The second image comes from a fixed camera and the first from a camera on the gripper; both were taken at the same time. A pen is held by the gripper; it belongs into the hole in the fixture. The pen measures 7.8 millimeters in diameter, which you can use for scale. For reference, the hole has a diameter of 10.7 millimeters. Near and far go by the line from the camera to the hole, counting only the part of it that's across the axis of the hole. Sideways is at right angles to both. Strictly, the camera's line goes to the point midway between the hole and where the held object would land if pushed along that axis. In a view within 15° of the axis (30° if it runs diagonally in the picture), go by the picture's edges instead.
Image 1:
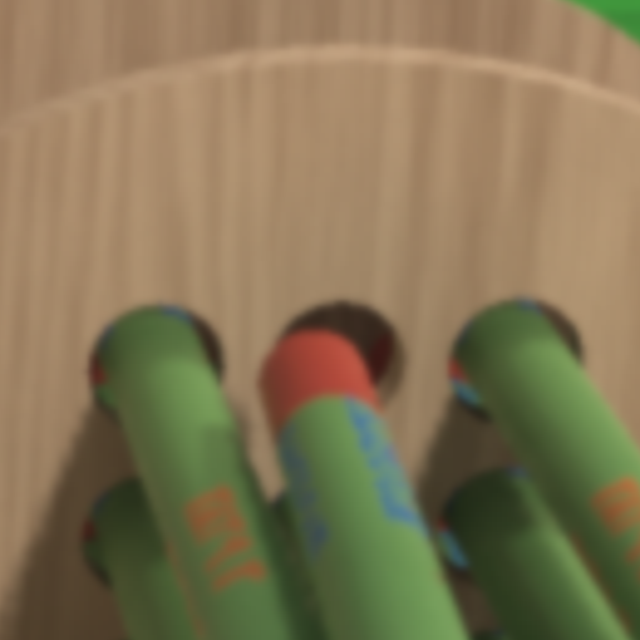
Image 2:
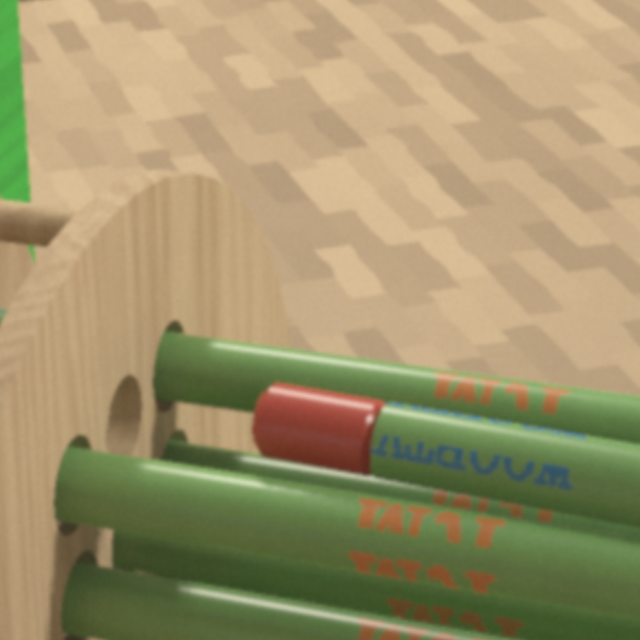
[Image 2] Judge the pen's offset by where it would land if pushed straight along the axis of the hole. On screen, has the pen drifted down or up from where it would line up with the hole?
Up
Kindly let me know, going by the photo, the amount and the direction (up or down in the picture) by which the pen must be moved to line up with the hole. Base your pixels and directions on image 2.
Down, 3 mm
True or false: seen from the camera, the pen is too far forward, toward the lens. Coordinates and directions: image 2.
True
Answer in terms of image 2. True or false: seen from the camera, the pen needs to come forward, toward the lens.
False
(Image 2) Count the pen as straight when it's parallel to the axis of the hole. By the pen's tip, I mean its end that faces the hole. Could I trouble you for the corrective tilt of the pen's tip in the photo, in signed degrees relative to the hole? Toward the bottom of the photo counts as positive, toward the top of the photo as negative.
+2°
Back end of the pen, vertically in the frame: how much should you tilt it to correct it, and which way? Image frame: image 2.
2°, up
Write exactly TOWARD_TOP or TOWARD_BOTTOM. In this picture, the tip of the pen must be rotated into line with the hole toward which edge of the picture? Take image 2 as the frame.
TOWARD_BOTTOM
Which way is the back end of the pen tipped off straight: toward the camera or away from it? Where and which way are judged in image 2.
The back end is tipped toward the camera.
